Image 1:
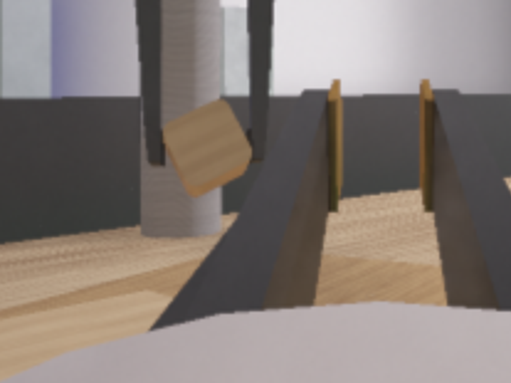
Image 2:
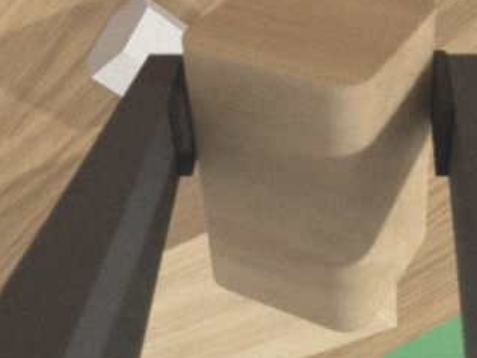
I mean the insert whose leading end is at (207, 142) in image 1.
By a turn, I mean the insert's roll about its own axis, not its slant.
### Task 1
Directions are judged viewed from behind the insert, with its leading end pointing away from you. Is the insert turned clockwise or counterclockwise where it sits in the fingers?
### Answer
Clockwise
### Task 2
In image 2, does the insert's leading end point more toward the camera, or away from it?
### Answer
Away
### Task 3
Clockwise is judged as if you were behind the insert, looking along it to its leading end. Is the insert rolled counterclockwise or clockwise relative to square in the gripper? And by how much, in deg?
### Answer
25.9 degrees clockwise
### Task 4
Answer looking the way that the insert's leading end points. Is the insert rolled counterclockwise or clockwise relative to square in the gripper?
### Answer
Clockwise
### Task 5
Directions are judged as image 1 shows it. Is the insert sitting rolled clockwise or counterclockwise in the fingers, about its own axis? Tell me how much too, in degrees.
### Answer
25.9 degrees counterclockwise
